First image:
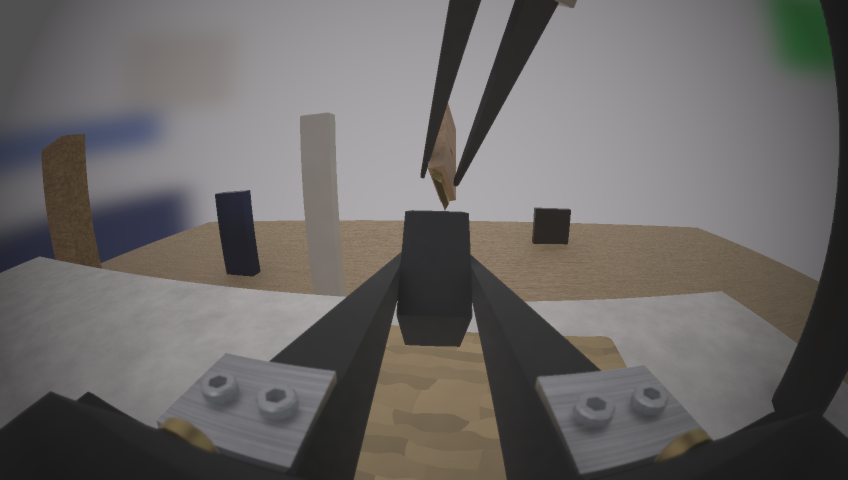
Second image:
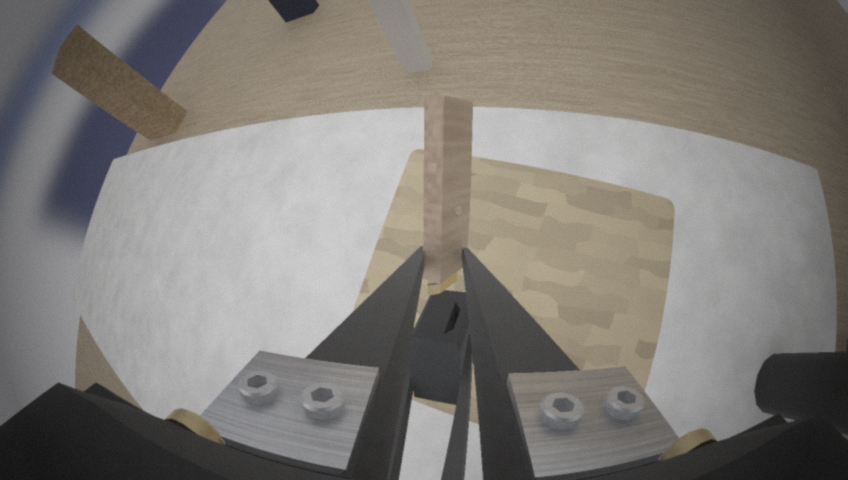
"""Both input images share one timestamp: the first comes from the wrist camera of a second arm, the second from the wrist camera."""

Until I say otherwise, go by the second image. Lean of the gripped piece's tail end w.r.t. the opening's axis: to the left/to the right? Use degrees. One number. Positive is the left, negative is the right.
-4
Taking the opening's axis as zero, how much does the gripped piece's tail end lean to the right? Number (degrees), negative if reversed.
4
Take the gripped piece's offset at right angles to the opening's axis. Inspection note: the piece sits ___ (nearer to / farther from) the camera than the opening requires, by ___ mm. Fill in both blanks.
Nearer to, 2.6 mm
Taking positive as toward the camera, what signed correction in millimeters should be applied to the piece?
-2.6 mm
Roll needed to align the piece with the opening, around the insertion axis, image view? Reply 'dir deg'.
ccw 17
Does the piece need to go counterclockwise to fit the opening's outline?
Yes
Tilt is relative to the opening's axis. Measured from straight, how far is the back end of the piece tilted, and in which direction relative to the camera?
7°, away from the camera
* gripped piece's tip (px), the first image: [442, 194]
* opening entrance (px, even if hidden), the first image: [447, 234]
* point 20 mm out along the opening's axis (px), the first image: [447, 199]
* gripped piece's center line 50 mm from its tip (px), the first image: [444, 137]
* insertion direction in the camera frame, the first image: [-0.04, 0.85, -0.53]
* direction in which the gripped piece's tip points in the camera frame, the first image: [-0.07, 0.77, -0.63]
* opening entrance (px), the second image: [453, 317]
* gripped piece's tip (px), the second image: [445, 286]
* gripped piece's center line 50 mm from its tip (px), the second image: [449, 168]
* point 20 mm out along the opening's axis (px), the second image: [453, 282]
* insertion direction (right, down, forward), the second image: [0.06, 0.90, 0.44]
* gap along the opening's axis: 20.0 mm
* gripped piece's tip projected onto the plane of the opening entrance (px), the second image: [446, 321]
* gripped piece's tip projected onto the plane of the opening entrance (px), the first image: [441, 230]
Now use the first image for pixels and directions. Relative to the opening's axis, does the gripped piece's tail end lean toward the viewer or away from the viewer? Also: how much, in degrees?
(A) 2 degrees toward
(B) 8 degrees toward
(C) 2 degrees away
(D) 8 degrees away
D
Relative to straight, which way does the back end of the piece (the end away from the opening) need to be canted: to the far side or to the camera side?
Camera side
